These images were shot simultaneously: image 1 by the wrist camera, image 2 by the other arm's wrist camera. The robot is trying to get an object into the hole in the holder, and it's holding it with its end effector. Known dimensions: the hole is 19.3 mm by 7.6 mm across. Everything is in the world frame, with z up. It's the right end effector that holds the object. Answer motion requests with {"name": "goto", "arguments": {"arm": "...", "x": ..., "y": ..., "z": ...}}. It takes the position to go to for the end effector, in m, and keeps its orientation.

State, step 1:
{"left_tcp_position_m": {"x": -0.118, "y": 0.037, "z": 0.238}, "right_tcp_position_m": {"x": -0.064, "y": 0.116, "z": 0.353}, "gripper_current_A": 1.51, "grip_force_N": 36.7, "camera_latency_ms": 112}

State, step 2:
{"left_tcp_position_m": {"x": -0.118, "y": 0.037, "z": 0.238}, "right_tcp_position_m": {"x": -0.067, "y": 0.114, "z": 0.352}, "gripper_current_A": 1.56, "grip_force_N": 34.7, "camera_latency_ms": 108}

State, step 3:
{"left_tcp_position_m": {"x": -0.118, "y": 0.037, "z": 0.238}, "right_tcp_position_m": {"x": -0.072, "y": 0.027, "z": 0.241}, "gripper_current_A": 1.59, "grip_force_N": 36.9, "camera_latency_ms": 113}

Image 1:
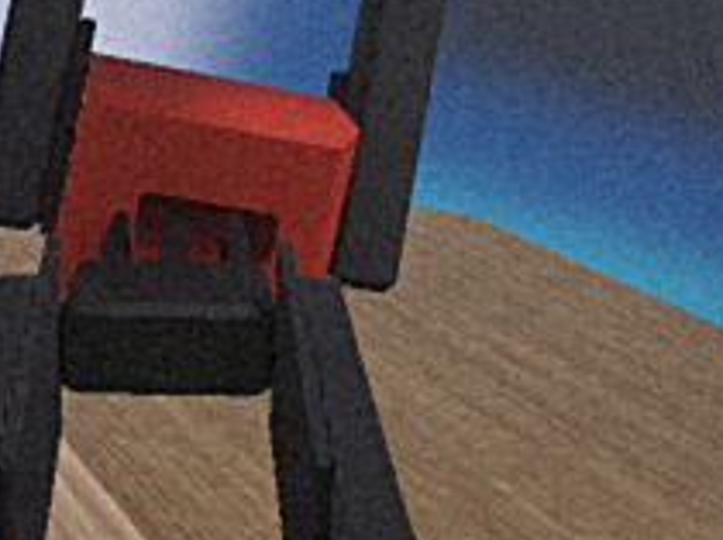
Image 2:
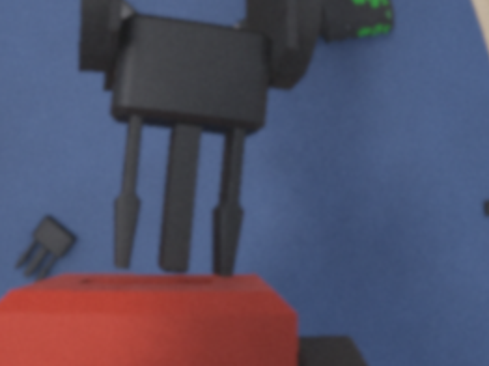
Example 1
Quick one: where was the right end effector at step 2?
{"x": -0.067, "y": 0.114, "z": 0.352}
